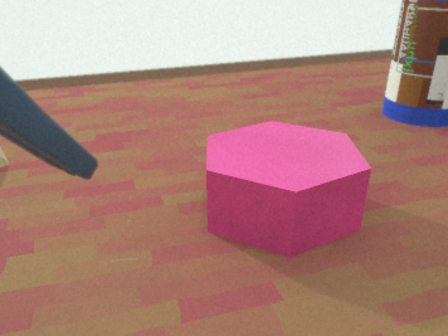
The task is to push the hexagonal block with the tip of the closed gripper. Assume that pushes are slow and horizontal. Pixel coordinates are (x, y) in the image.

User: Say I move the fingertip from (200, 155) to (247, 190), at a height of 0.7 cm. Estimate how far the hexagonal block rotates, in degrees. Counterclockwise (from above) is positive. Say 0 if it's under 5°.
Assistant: 28
